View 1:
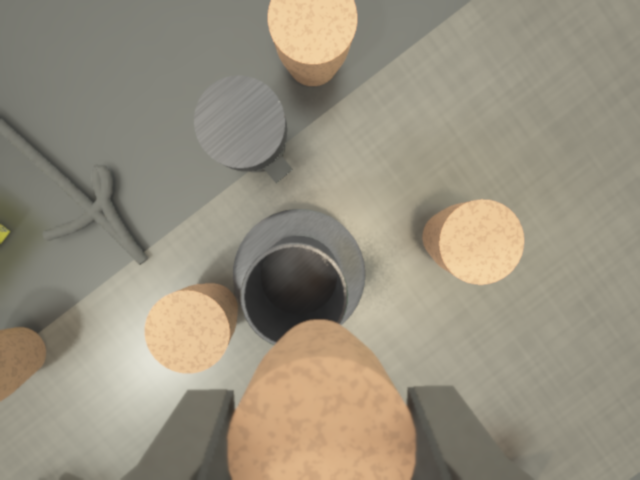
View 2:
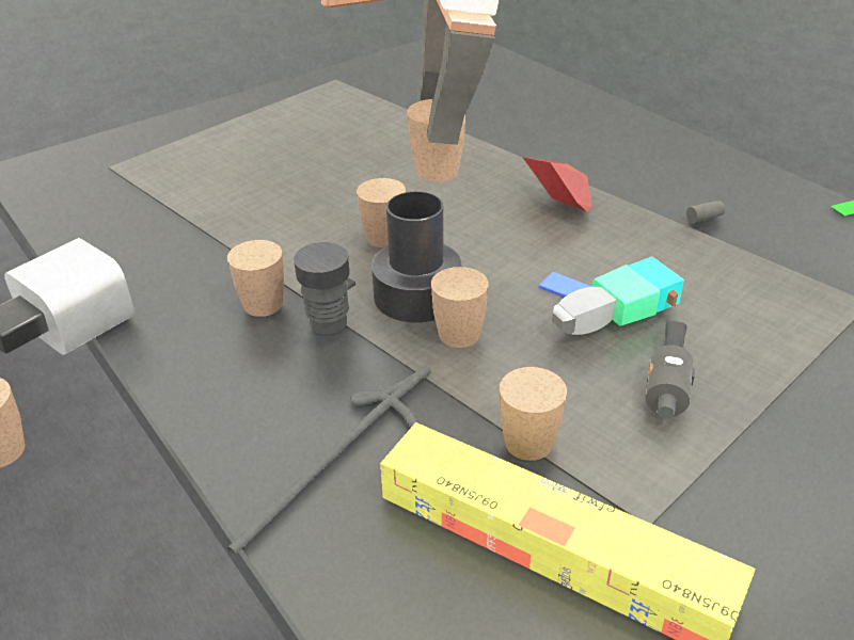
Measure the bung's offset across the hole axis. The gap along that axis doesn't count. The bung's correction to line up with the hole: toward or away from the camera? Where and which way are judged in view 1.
Toward
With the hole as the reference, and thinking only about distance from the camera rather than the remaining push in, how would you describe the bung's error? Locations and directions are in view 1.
Further from the camera than the target
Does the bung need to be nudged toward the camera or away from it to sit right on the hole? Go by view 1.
Toward it
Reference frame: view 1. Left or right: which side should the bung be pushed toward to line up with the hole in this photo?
left
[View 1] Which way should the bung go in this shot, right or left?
It should go left.
